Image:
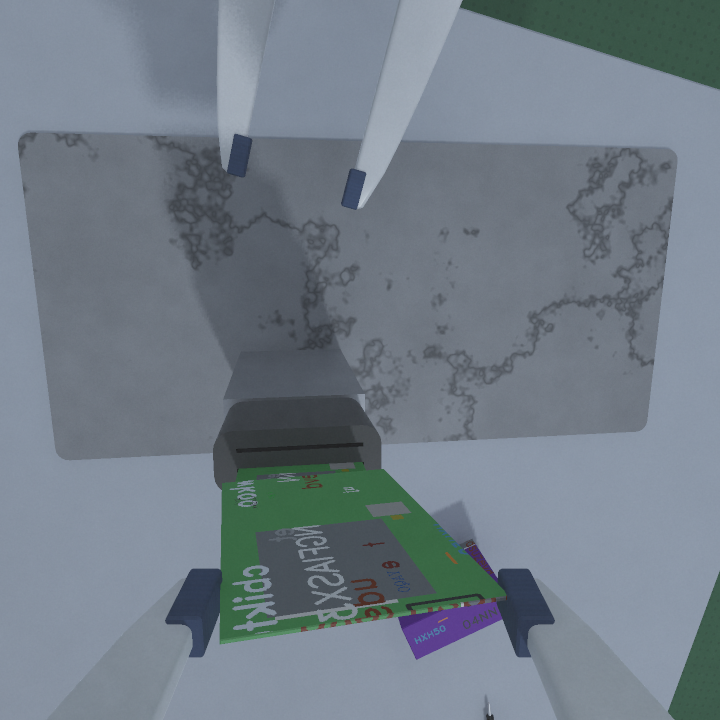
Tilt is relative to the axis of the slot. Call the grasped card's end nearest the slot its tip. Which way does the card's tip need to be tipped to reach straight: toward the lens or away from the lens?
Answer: Toward the lens, by 2°.
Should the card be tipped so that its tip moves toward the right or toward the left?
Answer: Its tip should move toward the right.
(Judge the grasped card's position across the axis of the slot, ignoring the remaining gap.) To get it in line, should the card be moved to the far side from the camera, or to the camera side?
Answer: To the far side from the camera, 6.8 mm.
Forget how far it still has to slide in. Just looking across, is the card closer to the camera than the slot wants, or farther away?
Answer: closer
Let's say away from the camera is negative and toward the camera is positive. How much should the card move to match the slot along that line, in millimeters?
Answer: -6.8 mm
